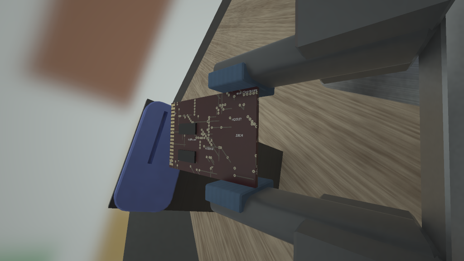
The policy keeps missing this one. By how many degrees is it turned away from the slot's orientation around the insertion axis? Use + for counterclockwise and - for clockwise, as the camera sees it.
16°
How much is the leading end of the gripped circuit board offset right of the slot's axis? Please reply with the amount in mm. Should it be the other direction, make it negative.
1.4
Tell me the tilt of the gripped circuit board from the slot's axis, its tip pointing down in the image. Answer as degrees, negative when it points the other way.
-3
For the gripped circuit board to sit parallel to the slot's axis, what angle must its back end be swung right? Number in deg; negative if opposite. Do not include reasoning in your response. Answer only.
-15
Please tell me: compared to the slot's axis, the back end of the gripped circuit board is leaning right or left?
Right
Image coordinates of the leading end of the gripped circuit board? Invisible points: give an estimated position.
x=171, y=135
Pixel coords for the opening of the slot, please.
x=158, y=136
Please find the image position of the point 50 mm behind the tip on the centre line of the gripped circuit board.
x=240, y=136
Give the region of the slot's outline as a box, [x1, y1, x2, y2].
[147, 110, 168, 164]
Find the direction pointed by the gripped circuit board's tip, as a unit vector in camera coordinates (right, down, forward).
[-0.78, 0.01, 0.62]
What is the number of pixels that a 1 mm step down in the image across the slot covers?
1.4
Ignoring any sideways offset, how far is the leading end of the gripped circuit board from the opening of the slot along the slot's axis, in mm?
Hard to tell from nearly end-on: about 16 to 30 mm. A side view would help.
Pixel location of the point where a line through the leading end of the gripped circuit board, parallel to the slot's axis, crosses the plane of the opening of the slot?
x=160, y=137
